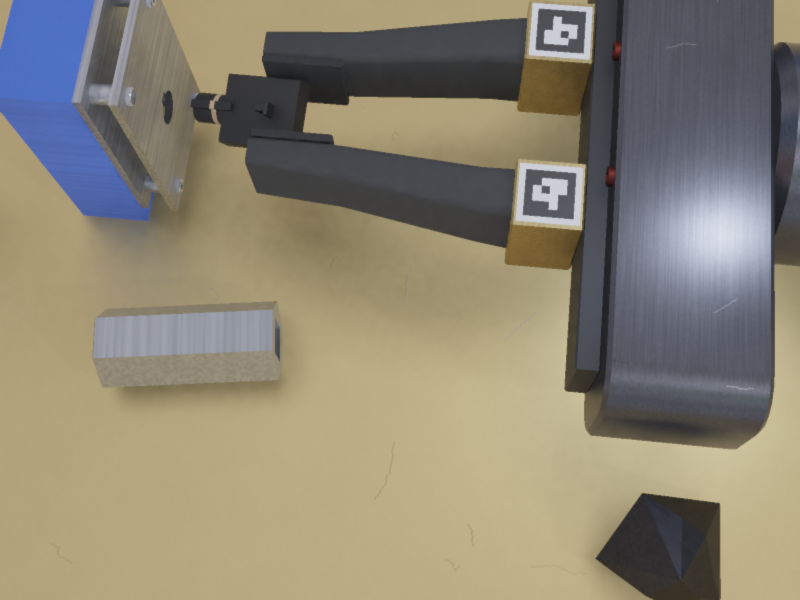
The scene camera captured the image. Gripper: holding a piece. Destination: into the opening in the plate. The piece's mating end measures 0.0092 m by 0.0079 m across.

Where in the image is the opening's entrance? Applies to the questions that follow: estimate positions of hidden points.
(168, 107)
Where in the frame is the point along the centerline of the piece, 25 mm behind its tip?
(285, 115)
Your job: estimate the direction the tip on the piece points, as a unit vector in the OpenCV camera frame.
[-0.95, -0.14, 0.29]
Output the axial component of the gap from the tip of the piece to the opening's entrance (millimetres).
8 mm
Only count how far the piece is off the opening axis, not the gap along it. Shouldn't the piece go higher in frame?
No
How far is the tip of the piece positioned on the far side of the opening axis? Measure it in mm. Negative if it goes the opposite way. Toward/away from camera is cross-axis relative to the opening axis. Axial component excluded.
1
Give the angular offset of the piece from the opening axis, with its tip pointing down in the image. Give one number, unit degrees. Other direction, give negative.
-1
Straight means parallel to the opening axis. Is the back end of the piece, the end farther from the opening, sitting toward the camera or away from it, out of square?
Toward the camera
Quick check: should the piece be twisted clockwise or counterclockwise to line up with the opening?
clockwise
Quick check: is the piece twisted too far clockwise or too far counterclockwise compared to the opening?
counterclockwise
